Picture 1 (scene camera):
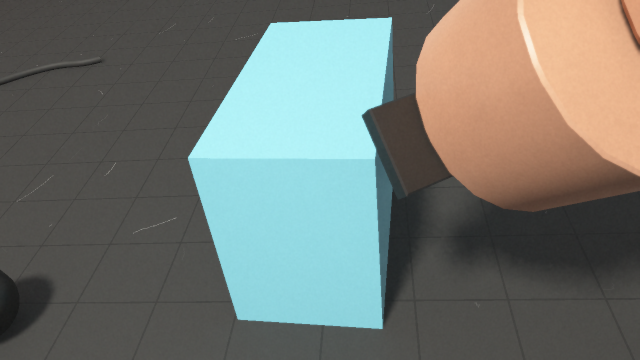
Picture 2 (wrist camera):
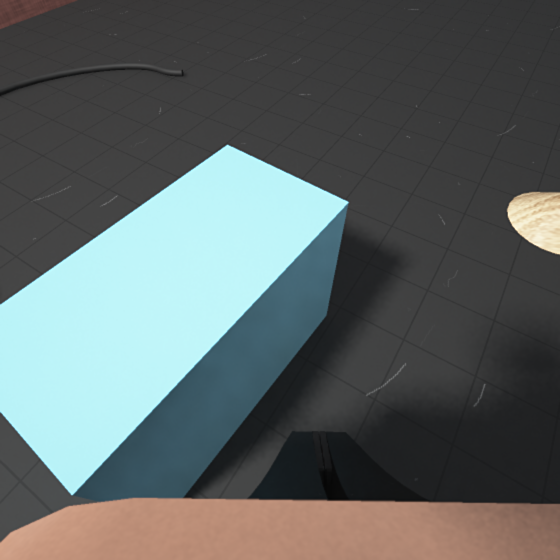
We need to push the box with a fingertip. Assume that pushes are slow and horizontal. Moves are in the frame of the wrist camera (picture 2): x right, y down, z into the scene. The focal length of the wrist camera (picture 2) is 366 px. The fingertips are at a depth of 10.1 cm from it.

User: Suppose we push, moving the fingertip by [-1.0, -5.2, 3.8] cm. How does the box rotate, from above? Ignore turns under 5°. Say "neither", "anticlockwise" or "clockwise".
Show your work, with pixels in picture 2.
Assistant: The push goes from [318, 446] to [280, 263].
In picture 2, it goes mostly up.
The center of mass is at [198, 325]. Projected to the push's height, it's at [185, 291].
The push's line passes right of the center of mass.
Pushing up, right of the center of mass, turns it counterclockwise.
Answer: anticlockwise

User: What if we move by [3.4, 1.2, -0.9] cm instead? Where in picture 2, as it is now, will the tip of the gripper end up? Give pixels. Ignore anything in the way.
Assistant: [459, 510]

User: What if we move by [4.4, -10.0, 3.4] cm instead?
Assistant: [426, 134]

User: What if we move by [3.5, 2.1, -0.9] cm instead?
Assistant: [462, 544]

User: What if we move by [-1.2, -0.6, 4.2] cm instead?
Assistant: [276, 381]

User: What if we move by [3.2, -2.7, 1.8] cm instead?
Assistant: [409, 336]

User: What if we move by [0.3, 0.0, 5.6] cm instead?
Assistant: [311, 387]
